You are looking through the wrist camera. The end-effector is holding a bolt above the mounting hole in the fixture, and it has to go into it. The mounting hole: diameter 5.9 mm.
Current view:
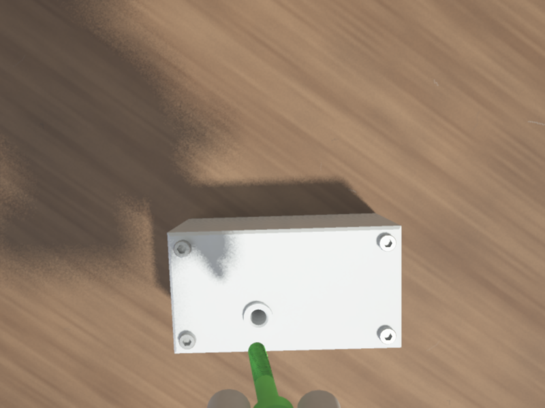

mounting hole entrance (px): (258, 317)
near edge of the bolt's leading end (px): (257, 341)
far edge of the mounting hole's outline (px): (257, 325)
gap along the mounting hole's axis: 2.86 cm
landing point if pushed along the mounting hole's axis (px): (260, 311)
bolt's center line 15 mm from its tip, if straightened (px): (253, 379)
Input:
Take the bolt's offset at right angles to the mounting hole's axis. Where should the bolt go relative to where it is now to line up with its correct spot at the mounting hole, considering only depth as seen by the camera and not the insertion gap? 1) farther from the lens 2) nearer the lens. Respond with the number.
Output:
1
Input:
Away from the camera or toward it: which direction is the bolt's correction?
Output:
Away from the camera.
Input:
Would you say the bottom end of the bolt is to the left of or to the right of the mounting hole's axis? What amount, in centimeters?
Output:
0.05 cm right
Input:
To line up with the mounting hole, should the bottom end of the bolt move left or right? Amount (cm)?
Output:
0.05 cm left
